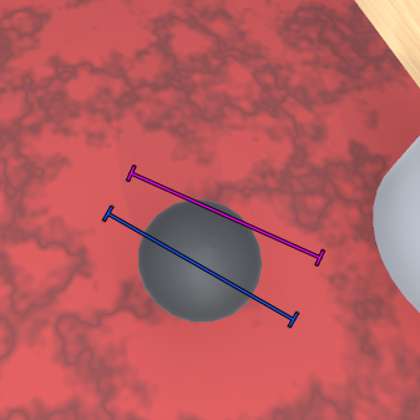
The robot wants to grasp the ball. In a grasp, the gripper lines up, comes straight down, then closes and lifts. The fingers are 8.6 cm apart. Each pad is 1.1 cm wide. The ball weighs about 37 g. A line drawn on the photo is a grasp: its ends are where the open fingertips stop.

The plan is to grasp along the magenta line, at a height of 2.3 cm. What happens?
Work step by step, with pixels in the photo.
Open fingertips: [131, 173] and [320, 257]
Way in: clear.
The fingers overlap it by 1.8 cm from their tips.
They meet a corner or a slope.
That's too steep for friction to hold.
Answer: It slips out as the fingers close.
